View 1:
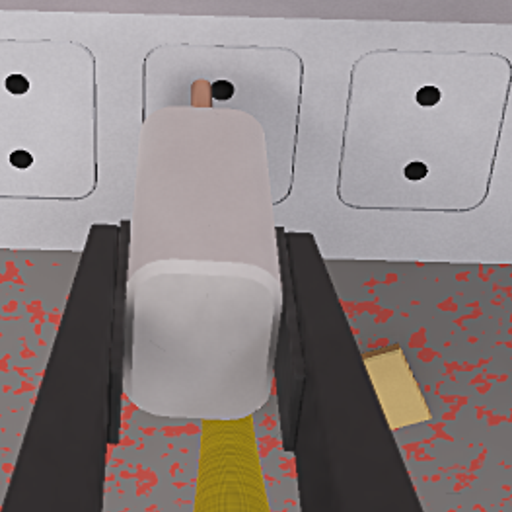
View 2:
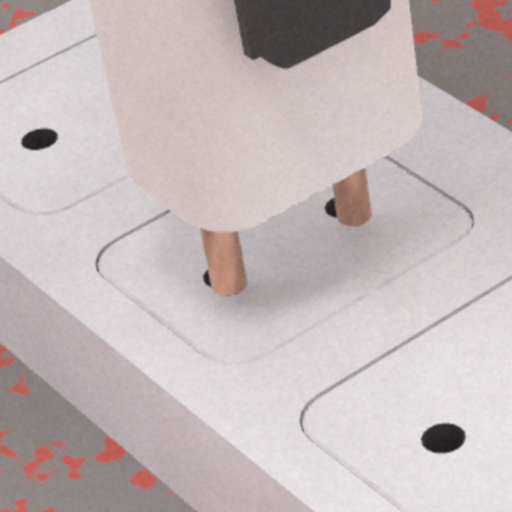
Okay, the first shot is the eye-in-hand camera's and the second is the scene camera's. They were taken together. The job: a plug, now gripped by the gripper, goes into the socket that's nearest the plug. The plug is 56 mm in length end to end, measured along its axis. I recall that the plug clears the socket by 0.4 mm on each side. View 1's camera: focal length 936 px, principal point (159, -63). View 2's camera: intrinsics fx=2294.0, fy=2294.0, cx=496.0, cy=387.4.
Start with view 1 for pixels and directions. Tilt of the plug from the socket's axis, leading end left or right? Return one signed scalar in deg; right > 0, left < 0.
0.6
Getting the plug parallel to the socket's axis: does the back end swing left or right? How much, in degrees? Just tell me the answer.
right, 0.6°
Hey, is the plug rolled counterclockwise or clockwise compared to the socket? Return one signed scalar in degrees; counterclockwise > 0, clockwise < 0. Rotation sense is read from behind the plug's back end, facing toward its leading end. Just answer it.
-1.2
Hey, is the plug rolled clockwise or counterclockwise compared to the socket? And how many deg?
clockwise, 1.2°
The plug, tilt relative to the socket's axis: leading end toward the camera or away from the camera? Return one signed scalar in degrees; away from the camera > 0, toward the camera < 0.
0.0
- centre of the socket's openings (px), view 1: (219, 128)
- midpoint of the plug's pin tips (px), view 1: (198, 125)
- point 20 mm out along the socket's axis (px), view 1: (223, 192)
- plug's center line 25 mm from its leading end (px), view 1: (199, 208)
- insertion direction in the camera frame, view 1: [0.02, -0.42, 0.91]
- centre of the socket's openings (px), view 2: (284, 240)
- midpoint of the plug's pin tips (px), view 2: (293, 252)
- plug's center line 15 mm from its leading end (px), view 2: (276, 153)
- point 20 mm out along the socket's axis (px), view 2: (261, 107)
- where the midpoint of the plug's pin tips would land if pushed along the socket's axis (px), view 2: (295, 262)
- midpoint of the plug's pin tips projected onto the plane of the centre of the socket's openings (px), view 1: (198, 120)
